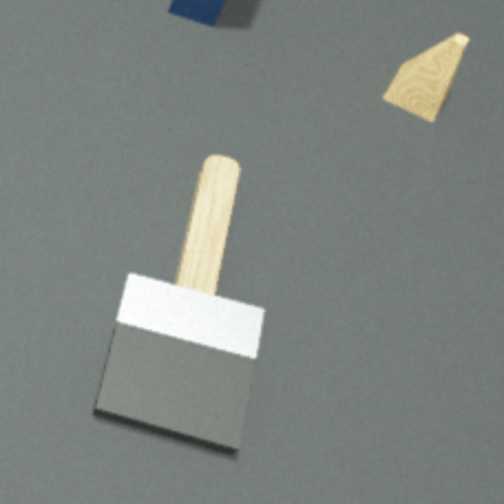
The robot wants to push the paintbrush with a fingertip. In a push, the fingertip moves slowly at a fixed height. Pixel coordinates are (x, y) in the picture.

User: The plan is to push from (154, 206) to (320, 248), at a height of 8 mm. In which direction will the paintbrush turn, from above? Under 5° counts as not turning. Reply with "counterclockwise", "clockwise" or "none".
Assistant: clockwise
